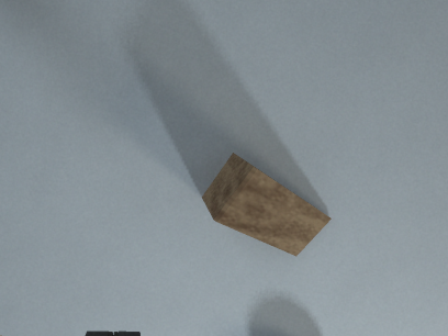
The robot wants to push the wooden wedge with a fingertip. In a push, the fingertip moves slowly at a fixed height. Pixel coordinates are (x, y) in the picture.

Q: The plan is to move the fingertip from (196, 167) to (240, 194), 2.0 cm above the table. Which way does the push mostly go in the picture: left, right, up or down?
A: right

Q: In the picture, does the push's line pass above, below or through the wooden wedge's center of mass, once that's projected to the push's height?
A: Through it

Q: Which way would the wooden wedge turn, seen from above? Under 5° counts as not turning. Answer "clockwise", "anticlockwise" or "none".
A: none
